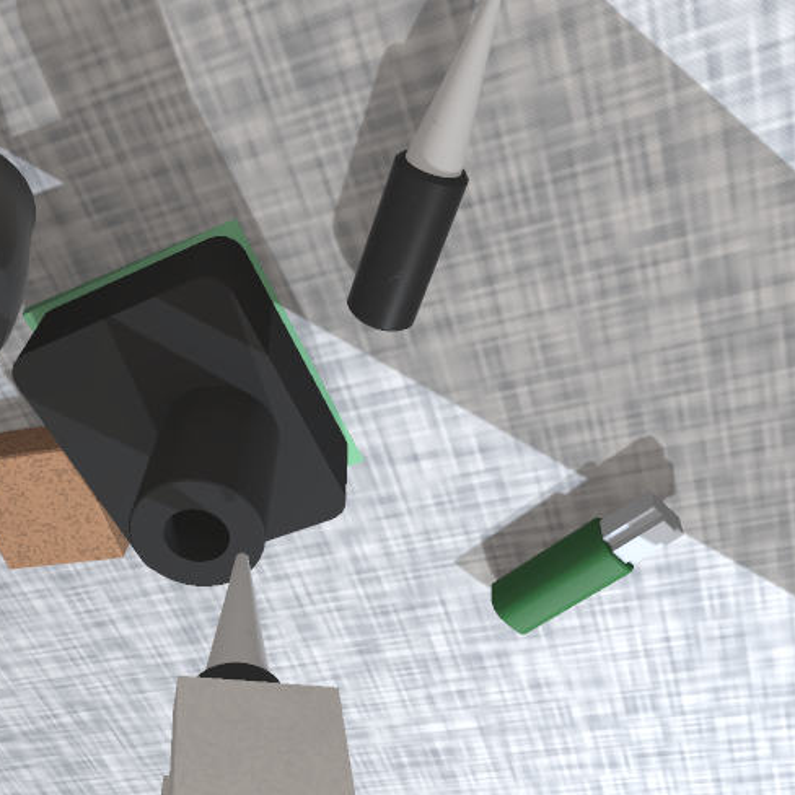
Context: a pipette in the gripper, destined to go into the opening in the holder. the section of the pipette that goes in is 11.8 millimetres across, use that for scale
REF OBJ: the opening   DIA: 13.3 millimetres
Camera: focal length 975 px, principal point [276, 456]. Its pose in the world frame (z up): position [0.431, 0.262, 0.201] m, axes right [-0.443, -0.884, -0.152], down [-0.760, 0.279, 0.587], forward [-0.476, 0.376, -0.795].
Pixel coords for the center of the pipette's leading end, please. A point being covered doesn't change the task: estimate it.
[242, 557]

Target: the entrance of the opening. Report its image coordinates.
[196, 536]

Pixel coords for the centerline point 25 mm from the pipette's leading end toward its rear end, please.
[238, 653]

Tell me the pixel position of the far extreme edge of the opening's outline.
[191, 560]

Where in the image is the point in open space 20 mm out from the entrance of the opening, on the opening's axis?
[179, 606]

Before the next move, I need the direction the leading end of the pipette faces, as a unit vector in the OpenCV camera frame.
[0.00, -0.57, 0.82]

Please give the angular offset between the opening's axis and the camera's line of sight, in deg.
40°

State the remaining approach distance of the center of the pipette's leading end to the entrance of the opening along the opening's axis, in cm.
0.65 cm

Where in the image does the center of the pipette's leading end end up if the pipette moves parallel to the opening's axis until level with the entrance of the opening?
[245, 536]

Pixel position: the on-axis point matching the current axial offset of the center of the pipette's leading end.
[191, 557]

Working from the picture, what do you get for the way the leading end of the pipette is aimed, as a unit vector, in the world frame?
[0.04, 0.16, -0.99]

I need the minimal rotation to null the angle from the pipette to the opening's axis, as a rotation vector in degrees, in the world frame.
[-5, 2, 0]

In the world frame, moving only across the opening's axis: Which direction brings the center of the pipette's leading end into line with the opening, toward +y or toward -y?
+y

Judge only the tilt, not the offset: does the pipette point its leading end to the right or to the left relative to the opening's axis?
Left

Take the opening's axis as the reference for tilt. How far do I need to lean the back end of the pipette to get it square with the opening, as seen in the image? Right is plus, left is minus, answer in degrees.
-5°

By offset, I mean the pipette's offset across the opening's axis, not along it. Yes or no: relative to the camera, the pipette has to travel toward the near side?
No
